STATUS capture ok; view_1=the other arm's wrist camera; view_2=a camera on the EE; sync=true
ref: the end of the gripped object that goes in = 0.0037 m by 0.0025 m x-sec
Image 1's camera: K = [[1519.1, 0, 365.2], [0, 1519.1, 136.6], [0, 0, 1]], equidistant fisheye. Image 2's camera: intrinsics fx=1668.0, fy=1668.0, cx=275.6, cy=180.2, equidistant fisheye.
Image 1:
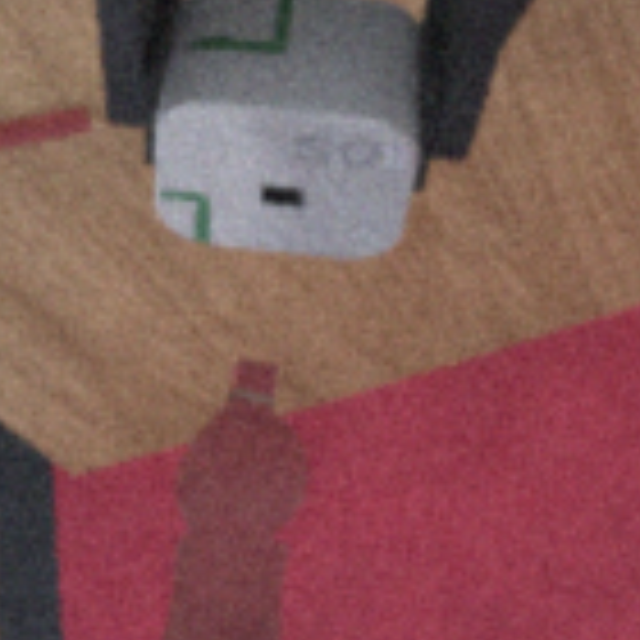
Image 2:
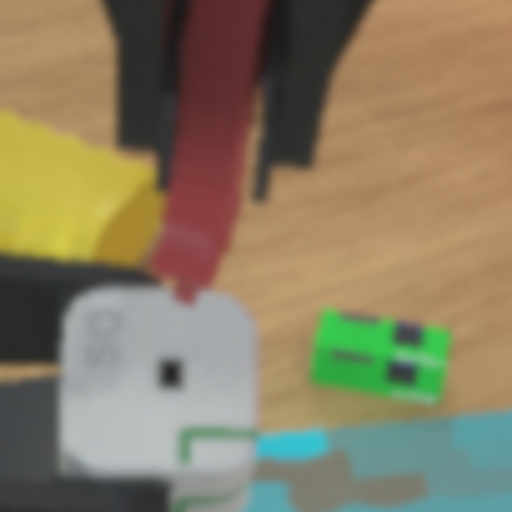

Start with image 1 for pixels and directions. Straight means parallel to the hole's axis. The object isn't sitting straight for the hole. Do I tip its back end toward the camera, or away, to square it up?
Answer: Toward

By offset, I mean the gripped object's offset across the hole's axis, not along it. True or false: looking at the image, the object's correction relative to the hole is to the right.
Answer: True

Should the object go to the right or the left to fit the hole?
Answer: It should go to the right.

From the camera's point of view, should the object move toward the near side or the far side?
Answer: Toward the near side.

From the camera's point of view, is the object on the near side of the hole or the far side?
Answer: The far side.

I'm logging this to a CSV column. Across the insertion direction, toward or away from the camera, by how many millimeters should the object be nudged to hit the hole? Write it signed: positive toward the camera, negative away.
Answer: 1
